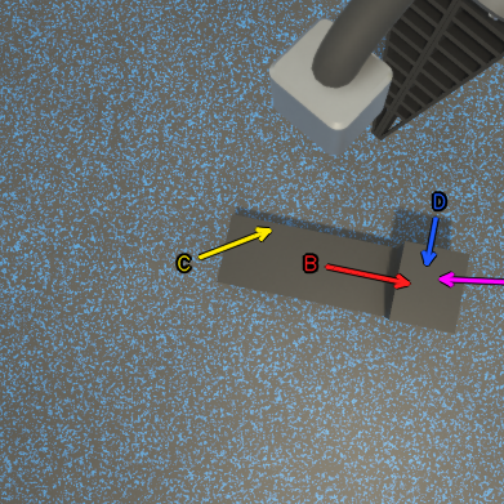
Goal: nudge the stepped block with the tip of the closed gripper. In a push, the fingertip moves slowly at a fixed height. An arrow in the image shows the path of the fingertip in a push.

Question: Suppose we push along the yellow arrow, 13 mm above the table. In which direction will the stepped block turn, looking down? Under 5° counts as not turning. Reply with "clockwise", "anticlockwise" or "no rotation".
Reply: clockwise
